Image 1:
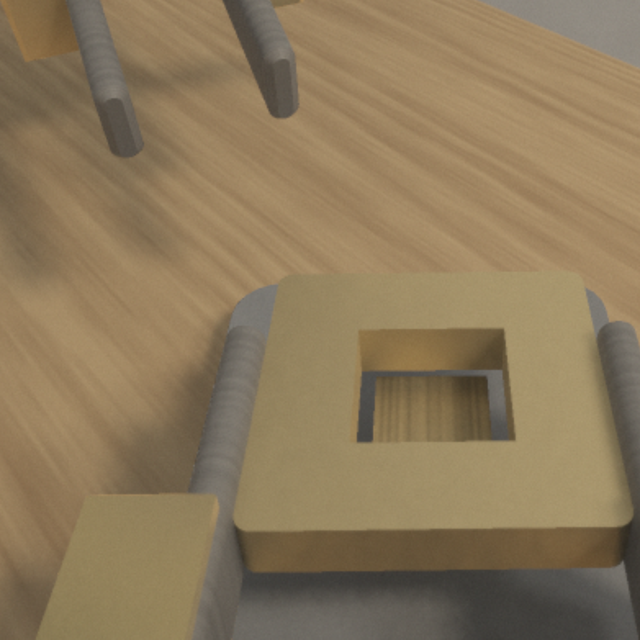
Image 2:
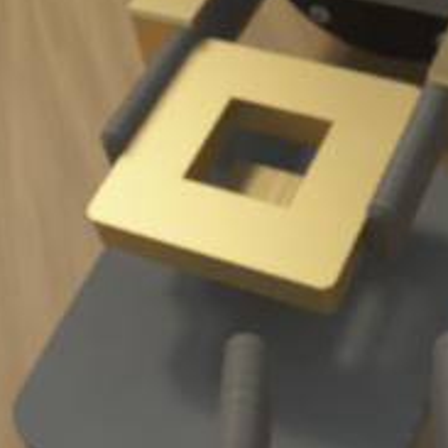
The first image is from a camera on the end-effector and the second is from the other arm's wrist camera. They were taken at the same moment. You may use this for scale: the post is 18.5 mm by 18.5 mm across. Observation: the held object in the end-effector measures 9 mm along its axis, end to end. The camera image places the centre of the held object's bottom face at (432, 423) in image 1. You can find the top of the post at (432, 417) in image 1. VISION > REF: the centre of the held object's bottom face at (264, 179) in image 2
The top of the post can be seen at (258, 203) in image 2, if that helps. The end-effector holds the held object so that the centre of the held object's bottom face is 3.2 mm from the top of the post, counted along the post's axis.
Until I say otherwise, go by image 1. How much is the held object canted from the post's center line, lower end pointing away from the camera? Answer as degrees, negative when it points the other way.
0
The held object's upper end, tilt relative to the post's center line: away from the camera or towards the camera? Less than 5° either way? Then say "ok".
ok
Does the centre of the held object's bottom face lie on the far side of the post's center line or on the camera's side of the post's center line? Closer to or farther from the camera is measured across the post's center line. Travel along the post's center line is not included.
camera's side
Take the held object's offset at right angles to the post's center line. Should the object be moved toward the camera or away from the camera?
away from the camera
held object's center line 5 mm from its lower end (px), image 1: (432, 401)
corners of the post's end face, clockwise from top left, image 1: (376, 376), (487, 375), (493, 463), (371, 464)
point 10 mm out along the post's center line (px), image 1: (431, 373)
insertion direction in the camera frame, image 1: [0.01, 0.79, 0.61]
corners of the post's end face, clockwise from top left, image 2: (236, 159), (317, 181), (281, 251), (197, 227)
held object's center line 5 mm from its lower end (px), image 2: (260, 163)
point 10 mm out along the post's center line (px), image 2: (251, 172)
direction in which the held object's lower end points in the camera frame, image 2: [0.06, 0.57, 0.82]
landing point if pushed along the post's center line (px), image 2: (266, 188)
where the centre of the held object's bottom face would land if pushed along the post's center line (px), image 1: (432, 437)
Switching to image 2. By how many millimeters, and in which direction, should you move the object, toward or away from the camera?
3 mm toward the camera
